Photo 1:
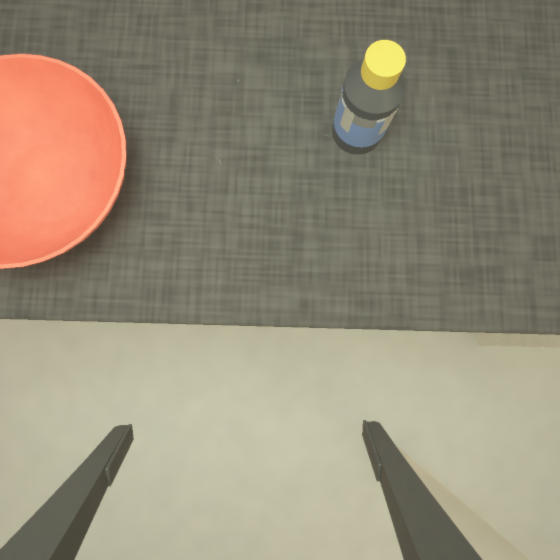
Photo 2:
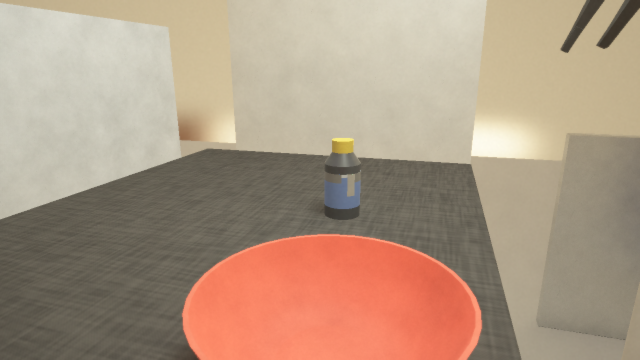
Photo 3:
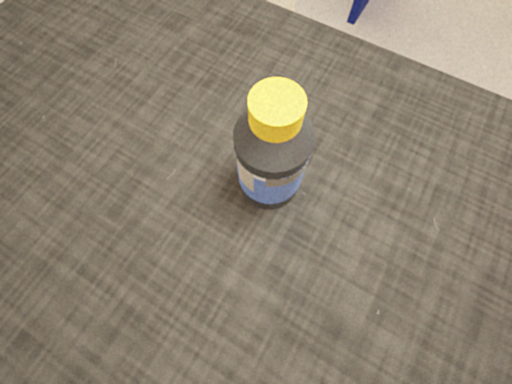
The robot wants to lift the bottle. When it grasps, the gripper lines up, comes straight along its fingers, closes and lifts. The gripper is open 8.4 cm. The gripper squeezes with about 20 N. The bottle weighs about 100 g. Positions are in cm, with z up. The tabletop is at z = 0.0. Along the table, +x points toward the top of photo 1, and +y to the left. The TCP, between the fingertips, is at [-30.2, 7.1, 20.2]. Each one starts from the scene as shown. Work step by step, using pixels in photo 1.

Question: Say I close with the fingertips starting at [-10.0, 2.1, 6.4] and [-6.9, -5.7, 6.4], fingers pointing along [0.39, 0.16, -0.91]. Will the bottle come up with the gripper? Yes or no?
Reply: Open fingertips: [327, 117] and [426, 81]
Their height above the table: 6.4 cm
Way in: clear.
The fingers overlap it by 1.9 cm from their tips.
Width at the pads: 4.4 cm
Once gripped, the pads press on it about 15° from head-on.
Weight: about 100 g
Center of mass: [367, 104]
The pads can hold that.
Answer: Yes

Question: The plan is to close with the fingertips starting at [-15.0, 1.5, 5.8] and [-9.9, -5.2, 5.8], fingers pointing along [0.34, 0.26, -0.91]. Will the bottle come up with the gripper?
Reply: Open fingertips: [335, 182] and [419, 120]
Their height above the table: 5.8 cm
Way in: clear.
Between the pads: nothing. They close 1.5 cm to the side of it.
Answer: No

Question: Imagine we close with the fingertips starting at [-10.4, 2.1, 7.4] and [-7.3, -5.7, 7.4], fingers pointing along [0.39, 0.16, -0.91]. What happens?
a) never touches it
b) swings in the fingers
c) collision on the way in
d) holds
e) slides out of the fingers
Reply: Open fingertips: [329, 115] and [431, 78]
Their height above the table: 7.4 cm
Way in: clear.
The fingers overlap it by 1.0 cm from their tips.
They meet a corner or a slope.
That's too steep for friction to hold.
Answer: e

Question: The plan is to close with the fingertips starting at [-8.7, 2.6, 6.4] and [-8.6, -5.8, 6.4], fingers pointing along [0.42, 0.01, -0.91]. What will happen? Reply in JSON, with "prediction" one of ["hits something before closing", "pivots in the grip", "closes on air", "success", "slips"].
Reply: Open fingertips: [320, 101] and [428, 101]
Their height above the table: 6.4 cm
Way in: clear.
The fingers overlap it by 1.8 cm from their tips.
Width at the pads: 4.4 cm
Once gripped, the pads press on it about 20° from head-on.
Weight: about 100 g
Center of mass: [367, 104]
The pads can hold that.
Answer: {"prediction": "success"}
